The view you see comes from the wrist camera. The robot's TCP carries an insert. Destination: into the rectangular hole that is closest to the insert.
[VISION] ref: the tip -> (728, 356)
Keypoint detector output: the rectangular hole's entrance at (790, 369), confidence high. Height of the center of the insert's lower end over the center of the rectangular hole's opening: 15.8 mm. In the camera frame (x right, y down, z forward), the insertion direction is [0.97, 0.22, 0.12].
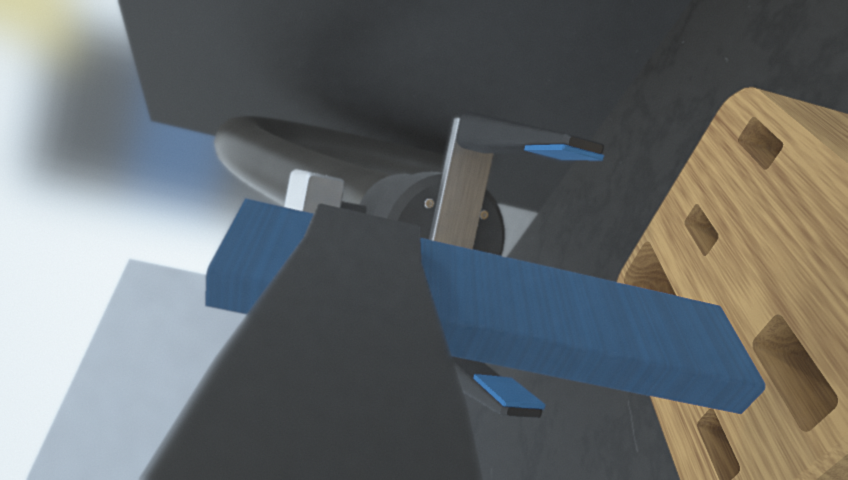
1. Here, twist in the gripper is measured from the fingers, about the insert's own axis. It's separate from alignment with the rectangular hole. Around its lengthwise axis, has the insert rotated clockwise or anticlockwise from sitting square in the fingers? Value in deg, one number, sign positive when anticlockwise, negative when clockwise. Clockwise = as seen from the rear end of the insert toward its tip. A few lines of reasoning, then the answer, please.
Across its tip, its midline runs from (716, 370) to (741, 341)
Square in the fingers, that would run from (717, 372) to (740, 339)
So it's rolled about 7° clockwise
Answer: -7
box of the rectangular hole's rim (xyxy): [749, 310, 842, 436]
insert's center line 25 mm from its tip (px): (626, 334)
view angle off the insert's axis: 53°
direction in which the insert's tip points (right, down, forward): [0.97, 0.22, 0.12]
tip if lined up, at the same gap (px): (728, 356)
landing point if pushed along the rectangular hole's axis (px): (790, 370)
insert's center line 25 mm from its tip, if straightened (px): (626, 334)
